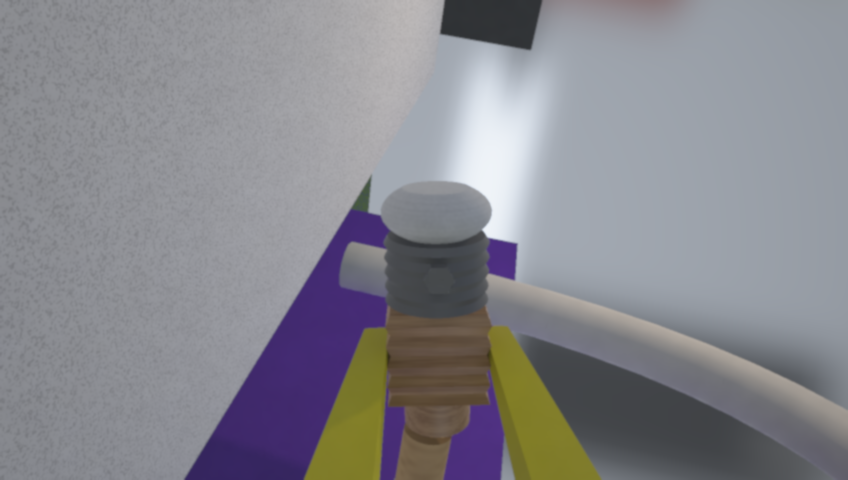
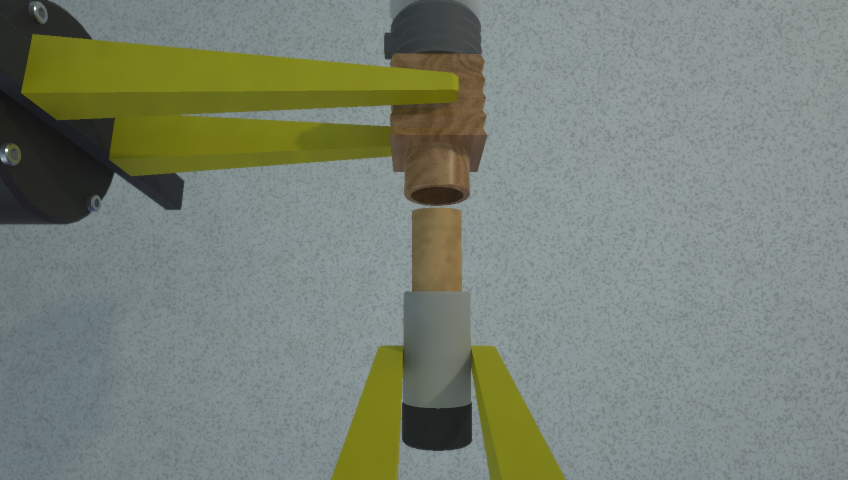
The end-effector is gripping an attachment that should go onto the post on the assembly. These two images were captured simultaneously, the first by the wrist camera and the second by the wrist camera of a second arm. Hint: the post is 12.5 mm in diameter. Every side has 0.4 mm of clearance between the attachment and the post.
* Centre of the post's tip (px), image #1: (428, 429)
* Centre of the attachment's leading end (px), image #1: (437, 418)
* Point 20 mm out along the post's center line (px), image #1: (441, 360)
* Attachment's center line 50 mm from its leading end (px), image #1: (436, 229)
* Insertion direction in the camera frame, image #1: [-0.16, 0.95, 0.28]
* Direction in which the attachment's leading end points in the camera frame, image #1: [0.01, 0.96, 0.29]
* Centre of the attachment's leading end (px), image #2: (437, 195)
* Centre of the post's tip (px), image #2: (436, 211)
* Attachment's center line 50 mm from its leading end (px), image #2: (435, 22)
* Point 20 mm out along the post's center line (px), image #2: (436, 133)
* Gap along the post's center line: 3.6 mm
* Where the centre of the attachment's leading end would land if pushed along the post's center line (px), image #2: (437, 210)
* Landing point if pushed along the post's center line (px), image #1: (434, 430)
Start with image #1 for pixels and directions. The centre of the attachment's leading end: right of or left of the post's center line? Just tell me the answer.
Right
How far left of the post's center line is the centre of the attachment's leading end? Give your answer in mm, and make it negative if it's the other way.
-1.7
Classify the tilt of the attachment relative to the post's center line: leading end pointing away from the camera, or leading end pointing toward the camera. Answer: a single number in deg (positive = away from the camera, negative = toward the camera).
1
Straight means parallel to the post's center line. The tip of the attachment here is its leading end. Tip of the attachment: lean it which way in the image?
Left
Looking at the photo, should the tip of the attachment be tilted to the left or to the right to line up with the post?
To the left.
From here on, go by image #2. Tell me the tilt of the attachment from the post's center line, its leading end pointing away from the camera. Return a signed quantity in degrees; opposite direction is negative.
-10
